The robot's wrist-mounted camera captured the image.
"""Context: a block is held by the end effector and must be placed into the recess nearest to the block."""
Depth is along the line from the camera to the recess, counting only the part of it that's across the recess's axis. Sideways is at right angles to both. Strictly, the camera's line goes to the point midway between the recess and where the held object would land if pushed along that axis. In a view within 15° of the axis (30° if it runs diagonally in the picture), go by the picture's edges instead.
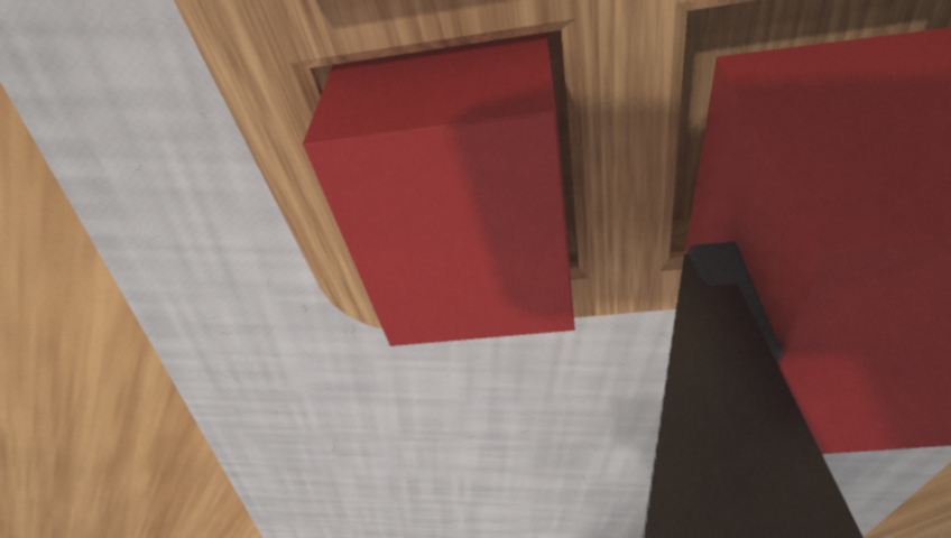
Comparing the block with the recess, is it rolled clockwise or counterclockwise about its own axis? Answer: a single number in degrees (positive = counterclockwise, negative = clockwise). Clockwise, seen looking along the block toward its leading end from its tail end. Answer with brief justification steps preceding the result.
Across its leading end, its midline runs from (695, 180) to (914, 157)
Matched to the recess, that would run from (695, 183) to (915, 154)
So it's rolled about 2° clockwise
So: -2
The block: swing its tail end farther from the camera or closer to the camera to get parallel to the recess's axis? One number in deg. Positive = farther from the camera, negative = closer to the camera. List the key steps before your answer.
If it were straight, the block would be seen about 43° from end-on
It's seen about 46° from end-on
Its tail end leans 46 - 43 = 3° farther from the camera, so its leading end points closer to the camera
So: -3
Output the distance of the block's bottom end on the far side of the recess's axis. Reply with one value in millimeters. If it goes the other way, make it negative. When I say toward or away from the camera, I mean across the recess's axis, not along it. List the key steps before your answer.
Leading end at (803, 169), recess at (800, 145)
Gap along the axis ≈ 2.9 mm
Pushed straight in, it lands at (797, 159)
Its miss has a component of 10.7 px farther from the camera
Scale that way ≈ 4.49 px/mm
Offset = 10.7 / 4.49 = 2.4 mm
So: 2.4
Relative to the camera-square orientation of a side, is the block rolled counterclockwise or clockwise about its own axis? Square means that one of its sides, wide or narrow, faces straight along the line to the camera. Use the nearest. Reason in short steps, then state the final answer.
Across its leading end, its midline runs from (695, 180) to (914, 157)
Square to the camera, that would run from (705, 220) to (918, 109)
So it's rolled about 33° clockwise
So: Clockwise
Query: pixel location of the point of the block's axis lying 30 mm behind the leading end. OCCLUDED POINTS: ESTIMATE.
(887, 311)
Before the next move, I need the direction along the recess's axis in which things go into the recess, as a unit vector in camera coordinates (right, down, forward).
[0.02, -0.71, 0.70]
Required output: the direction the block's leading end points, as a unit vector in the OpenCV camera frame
[-0.01, -0.73, 0.68]
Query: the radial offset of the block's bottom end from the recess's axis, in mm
2.7 mm
